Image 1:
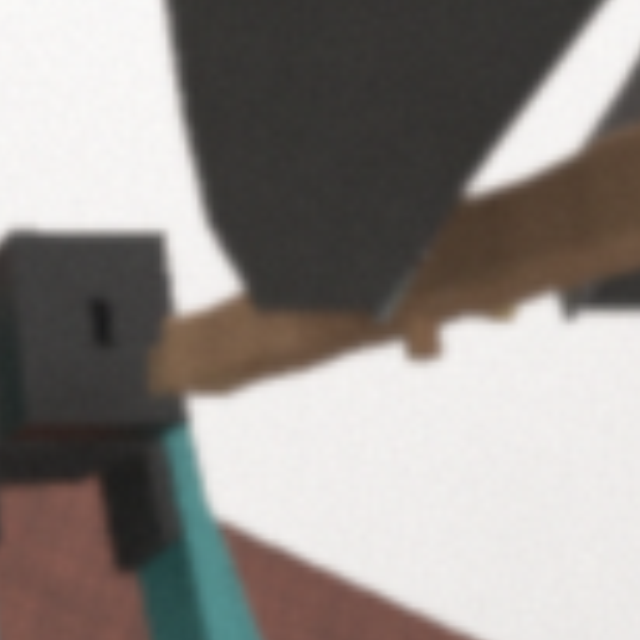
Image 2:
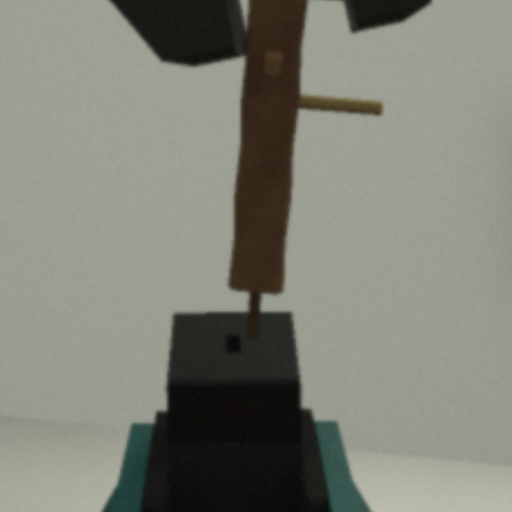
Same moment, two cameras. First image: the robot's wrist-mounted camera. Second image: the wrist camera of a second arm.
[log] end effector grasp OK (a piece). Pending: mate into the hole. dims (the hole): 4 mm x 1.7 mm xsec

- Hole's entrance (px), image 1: (102, 322)
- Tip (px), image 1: (157, 372)
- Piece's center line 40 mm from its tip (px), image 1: (537, 234)
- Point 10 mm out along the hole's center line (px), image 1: (156, 280)
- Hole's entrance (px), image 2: (233, 343)
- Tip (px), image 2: (252, 329)
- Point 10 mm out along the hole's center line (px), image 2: (231, 256)
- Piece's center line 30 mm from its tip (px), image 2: (273, 54)
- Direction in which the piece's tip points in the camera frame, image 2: [-0.06, 0.96, 0.26]
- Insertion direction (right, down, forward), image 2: [0.01, 0.99, 0.17]
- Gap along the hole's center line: 4.2 mm
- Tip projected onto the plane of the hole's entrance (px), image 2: (253, 367)
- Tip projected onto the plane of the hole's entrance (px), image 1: (134, 387)
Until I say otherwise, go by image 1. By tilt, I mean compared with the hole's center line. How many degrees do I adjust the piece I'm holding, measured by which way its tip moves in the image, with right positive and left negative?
5°
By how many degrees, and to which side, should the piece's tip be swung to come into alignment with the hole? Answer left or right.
5 degrees, right
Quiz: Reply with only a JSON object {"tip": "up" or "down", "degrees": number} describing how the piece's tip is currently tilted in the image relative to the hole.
{"tip": "up", "degrees": 5}
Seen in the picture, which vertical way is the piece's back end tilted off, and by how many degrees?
Down, 5°
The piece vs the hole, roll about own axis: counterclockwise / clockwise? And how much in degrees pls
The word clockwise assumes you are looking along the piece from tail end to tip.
Can't tell exactly from this view: somewhere between 27 deg clockwise and 6 deg counterclockwise. A closer look or another angle would help.
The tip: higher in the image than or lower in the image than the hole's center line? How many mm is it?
Lower, 5.2 mm
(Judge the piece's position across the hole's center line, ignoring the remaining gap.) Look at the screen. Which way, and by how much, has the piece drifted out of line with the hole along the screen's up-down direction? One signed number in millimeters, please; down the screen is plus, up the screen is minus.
+5.2 mm
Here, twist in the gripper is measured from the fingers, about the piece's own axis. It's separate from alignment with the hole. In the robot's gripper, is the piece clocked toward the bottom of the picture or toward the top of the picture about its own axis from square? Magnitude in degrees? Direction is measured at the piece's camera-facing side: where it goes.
Hard to tell from this view: somewhere between 23 deg up and 10 deg down. A closer look or another angle would help.
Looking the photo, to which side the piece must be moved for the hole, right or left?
Left
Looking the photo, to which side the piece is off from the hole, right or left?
Right
